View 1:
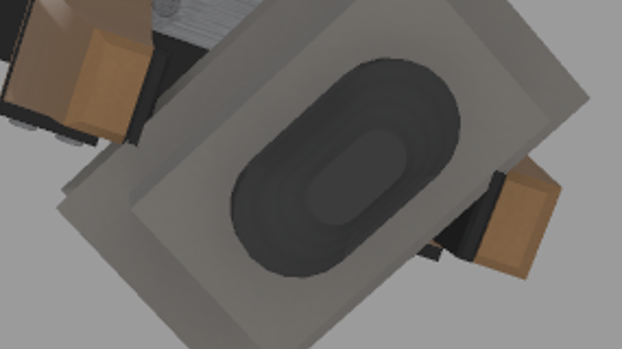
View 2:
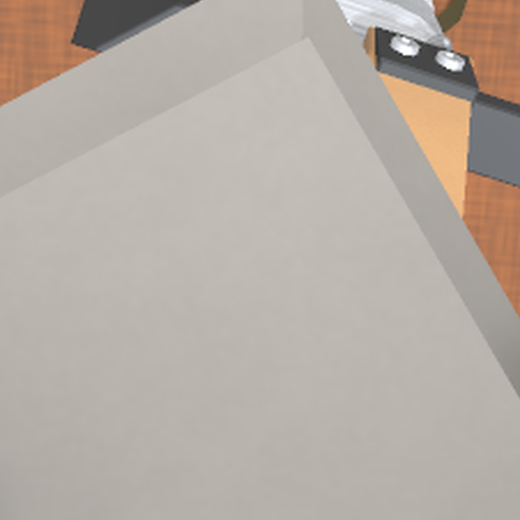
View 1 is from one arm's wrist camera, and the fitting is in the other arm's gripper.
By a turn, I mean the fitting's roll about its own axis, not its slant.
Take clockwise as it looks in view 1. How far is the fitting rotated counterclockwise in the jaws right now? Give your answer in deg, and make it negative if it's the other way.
-29
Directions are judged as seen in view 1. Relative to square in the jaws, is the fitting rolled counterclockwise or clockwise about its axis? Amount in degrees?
Clockwise, 29 degrees
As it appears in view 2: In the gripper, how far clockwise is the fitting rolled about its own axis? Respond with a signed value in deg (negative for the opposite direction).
-29
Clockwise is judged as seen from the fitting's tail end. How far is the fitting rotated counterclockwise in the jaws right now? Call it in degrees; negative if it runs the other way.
29
